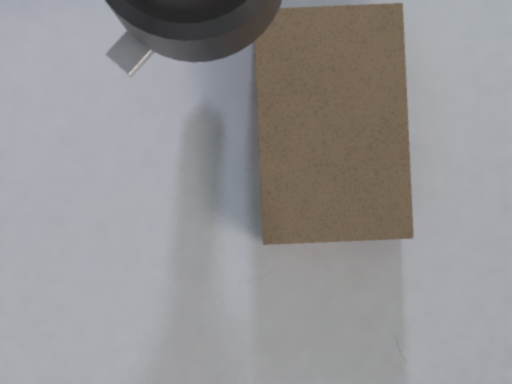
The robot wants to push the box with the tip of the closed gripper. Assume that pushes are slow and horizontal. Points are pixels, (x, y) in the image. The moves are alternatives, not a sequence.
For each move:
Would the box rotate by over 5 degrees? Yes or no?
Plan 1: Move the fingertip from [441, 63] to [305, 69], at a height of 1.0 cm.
Yes
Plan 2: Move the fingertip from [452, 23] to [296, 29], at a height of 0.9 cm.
Yes
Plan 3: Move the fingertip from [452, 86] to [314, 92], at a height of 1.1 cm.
Yes
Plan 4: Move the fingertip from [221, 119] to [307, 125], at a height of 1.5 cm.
No
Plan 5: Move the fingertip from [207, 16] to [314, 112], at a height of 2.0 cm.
Yes
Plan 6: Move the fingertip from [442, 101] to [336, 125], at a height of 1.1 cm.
No
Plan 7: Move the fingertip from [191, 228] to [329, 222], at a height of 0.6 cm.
Yes
